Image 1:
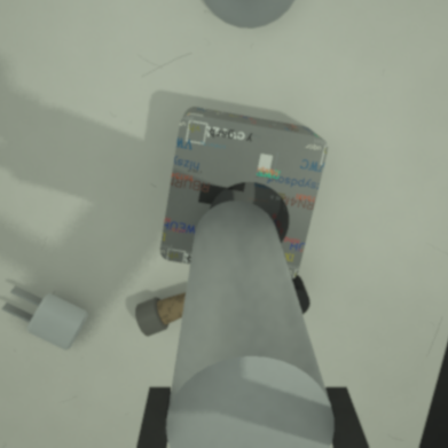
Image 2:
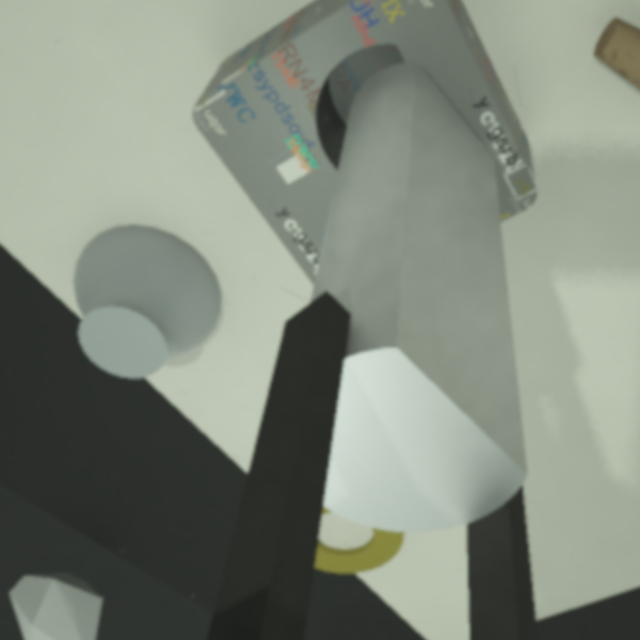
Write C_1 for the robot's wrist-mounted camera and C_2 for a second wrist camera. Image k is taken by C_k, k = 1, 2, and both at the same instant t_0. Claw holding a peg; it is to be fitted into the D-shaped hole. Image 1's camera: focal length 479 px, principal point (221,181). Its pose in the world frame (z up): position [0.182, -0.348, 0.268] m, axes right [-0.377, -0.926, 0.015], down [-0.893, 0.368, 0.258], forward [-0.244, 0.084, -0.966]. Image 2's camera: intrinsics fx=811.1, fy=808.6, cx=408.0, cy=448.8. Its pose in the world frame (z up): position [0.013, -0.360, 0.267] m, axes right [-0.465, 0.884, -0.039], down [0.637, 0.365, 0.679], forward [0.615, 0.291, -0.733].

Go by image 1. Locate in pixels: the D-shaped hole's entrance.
(248,221)

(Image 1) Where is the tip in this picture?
(235,240)

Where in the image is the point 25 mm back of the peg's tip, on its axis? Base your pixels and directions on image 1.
(237,261)

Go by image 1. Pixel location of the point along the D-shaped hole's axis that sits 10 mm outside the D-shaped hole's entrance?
(249,228)

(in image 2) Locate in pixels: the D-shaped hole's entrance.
(389,123)

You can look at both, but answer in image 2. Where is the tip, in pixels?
(422,139)

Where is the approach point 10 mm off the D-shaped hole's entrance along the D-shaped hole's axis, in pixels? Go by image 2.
(387,137)

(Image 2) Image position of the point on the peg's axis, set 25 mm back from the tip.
(420,179)

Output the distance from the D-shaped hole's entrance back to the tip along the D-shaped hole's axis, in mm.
8.9 mm

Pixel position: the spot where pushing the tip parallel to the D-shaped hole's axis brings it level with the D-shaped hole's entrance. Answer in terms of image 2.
(423,126)

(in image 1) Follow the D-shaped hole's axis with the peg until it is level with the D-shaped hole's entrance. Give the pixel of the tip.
(235,234)

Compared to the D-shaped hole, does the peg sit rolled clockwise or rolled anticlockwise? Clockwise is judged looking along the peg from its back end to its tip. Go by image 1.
anticlockwise

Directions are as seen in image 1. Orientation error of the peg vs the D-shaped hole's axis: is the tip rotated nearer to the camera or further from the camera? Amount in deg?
0°

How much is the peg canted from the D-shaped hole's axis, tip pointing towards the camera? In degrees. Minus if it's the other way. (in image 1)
0

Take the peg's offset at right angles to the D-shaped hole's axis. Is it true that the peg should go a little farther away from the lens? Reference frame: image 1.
No

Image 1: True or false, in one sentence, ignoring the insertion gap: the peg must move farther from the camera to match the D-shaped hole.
False, it must not move farther from the camera.

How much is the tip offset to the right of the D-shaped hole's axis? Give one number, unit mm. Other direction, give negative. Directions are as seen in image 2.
+9.6

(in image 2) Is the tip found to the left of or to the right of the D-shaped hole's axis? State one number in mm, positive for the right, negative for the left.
+9.6

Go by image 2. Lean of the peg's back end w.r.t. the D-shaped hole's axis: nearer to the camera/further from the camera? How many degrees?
further, 1°
